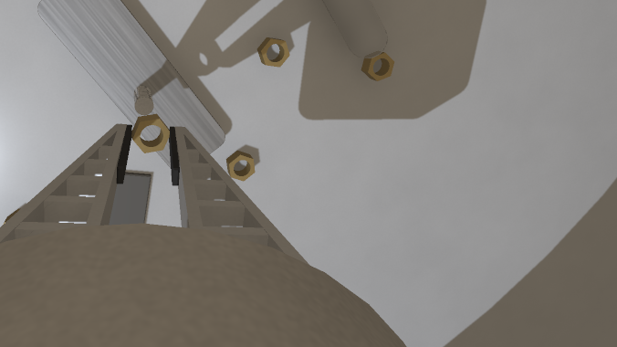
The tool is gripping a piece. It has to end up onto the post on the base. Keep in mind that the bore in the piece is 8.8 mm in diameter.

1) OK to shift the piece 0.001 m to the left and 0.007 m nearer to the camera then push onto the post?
Not yet. Swing the piece's back end 5° to the left, pivoting on its leading end. Then make that move, and push it straight on.
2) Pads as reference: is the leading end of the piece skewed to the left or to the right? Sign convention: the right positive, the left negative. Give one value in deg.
-9
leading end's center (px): [149, 130]
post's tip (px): [144, 106]
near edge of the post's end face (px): [142, 97]
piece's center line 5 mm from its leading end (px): [151, 134]
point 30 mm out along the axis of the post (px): [147, 129]
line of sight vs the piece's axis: 21°
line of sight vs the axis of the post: 16°
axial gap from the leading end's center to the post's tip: 0.010 m
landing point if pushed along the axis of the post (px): [148, 122]
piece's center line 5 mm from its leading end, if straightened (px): [150, 134]
